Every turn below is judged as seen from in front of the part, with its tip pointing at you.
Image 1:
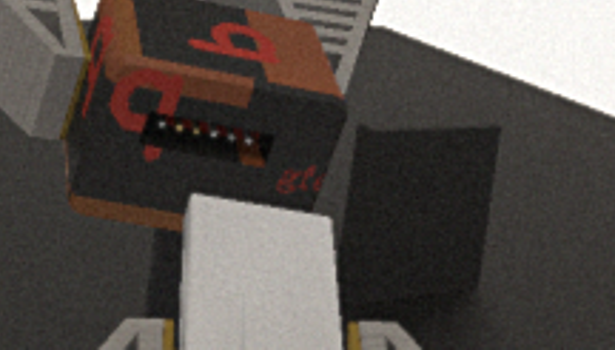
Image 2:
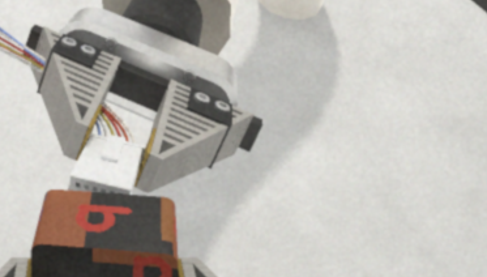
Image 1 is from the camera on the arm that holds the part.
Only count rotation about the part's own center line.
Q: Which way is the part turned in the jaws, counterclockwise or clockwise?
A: counterclockwise
